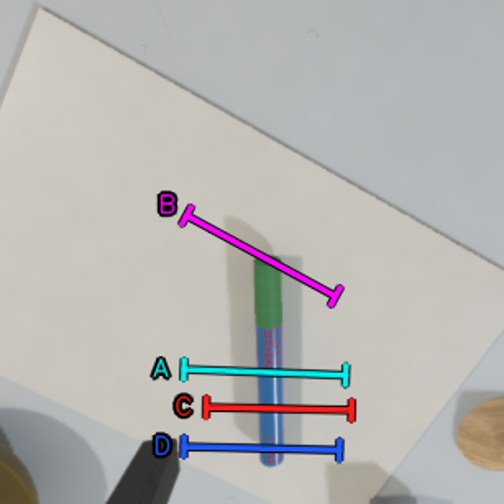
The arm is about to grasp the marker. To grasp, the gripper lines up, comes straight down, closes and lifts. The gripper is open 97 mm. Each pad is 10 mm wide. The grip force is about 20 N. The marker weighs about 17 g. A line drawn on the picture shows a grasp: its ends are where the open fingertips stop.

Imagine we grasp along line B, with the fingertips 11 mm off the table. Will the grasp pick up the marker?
No.
